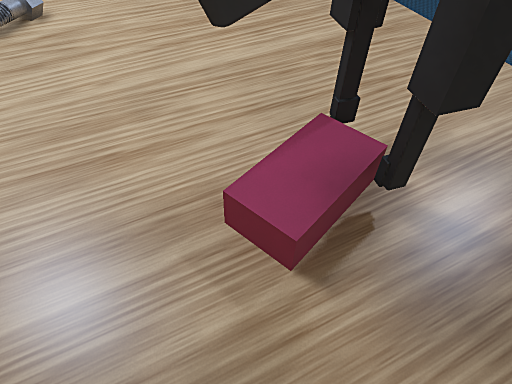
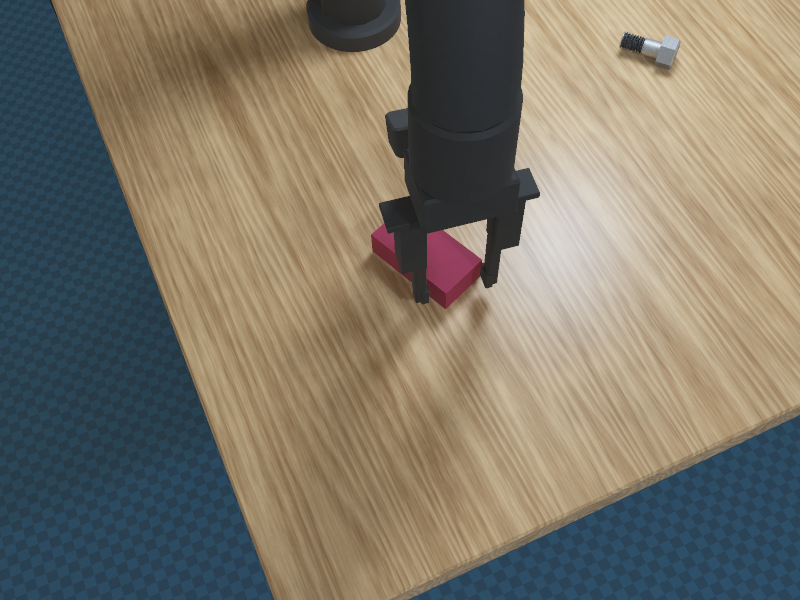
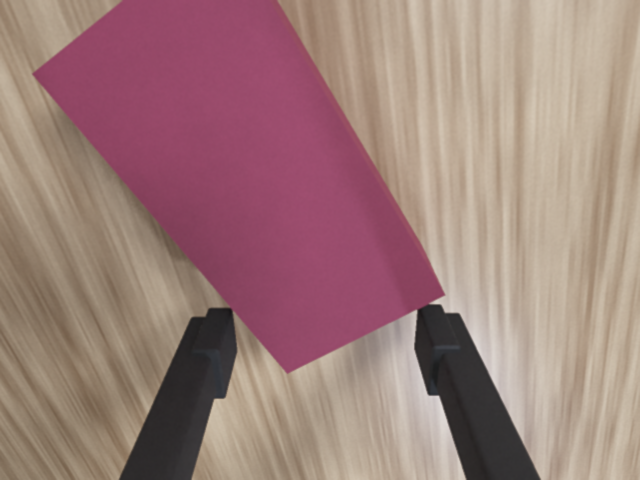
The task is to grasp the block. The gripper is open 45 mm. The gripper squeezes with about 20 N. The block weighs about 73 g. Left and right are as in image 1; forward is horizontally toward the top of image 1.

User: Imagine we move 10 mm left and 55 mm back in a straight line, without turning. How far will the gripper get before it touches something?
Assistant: About 6 mm
